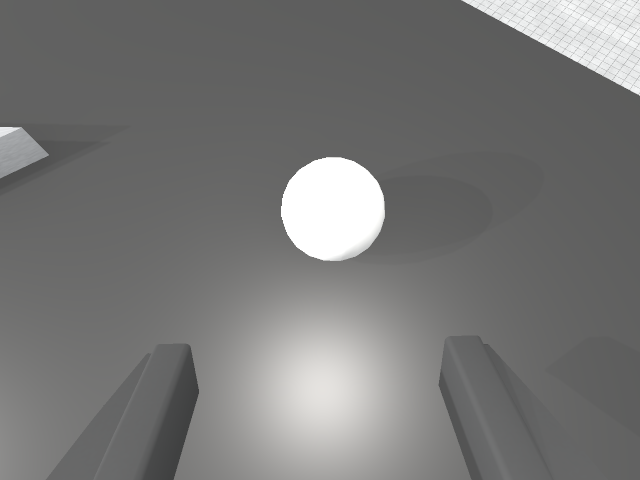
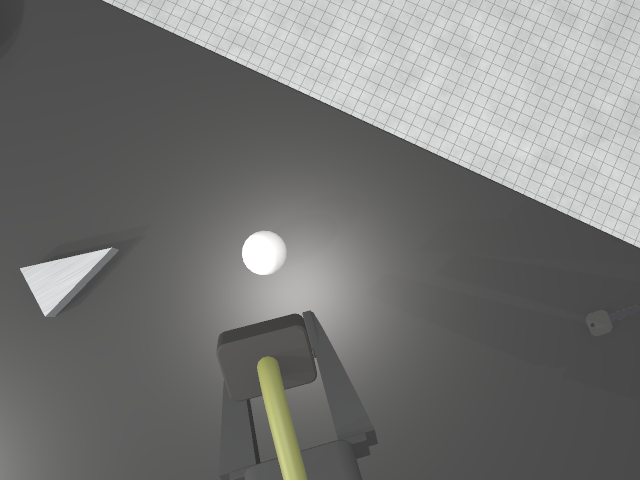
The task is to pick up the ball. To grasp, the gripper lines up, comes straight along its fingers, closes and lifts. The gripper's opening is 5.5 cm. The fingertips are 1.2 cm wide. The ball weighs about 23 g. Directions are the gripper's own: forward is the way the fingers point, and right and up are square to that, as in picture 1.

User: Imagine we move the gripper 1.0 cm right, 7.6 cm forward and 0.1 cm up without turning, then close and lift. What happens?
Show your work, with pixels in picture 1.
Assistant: Open fingertips: [269, 221] and [415, 218]
Their height above the table: 3.3 cm
Way in: clear.
The fingers overlap it by 0.6 cm from their tips.
They meet a corner or a slope.
That's too steep for friction to hold.
Answer: It slips out as the fingers close.

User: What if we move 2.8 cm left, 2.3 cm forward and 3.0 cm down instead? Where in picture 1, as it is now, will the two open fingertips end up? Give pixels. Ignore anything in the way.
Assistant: [133, 391] and [316, 386]

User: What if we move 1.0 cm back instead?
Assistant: [184, 403] and [453, 395]

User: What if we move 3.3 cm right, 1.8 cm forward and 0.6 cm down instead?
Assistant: [339, 335] and [545, 329]
